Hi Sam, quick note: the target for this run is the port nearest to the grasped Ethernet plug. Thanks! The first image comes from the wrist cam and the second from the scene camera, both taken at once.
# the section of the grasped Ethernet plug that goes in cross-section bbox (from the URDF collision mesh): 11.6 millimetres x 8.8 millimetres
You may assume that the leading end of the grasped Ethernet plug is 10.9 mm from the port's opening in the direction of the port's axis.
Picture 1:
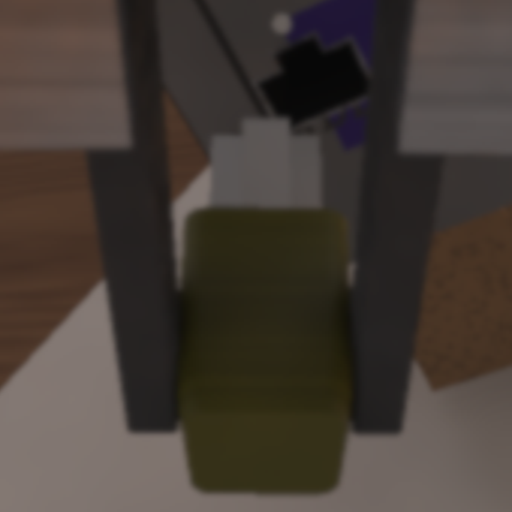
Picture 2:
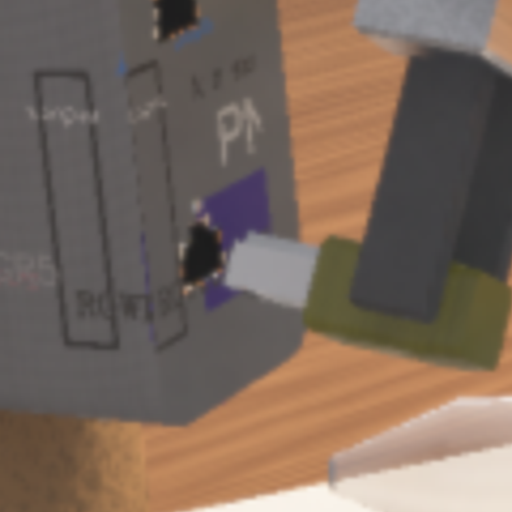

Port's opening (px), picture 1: [315, 87]
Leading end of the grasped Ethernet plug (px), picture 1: [265, 158]
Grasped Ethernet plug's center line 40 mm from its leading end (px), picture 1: [265, 449]
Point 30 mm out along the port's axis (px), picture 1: [304, 252]
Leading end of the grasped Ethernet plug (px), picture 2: [245, 269]
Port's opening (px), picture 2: [201, 257]
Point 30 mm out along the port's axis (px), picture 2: [373, 269]
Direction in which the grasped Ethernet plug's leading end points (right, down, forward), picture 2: [-0.85, -0.14, 0.51]
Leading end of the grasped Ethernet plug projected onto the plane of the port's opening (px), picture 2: [183, 265]
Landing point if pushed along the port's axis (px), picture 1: [271, 103]
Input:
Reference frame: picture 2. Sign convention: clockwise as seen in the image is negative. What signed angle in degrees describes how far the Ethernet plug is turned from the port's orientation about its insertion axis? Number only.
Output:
-28
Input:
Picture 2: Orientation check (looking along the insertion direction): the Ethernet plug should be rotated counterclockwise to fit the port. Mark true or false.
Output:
True
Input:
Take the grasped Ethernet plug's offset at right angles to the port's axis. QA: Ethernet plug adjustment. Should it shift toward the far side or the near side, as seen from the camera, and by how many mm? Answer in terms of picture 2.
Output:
Far side, 5.4 mm
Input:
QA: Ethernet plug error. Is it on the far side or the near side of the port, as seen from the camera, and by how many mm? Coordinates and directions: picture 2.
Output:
Near side, 5.4 mm
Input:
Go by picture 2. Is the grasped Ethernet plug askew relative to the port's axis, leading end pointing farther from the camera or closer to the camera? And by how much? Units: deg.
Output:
Closer, 2 degrees
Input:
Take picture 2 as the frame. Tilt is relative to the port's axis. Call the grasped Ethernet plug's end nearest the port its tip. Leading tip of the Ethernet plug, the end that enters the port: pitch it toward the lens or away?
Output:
Away
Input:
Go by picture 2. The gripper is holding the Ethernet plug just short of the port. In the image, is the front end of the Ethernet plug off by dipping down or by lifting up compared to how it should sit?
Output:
up
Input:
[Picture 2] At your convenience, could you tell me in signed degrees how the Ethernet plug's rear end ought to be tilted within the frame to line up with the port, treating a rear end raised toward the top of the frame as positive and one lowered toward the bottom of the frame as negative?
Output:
+7°
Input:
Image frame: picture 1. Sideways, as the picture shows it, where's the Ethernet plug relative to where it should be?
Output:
Too far left
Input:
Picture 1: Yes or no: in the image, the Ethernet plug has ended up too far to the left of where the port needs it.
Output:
Yes
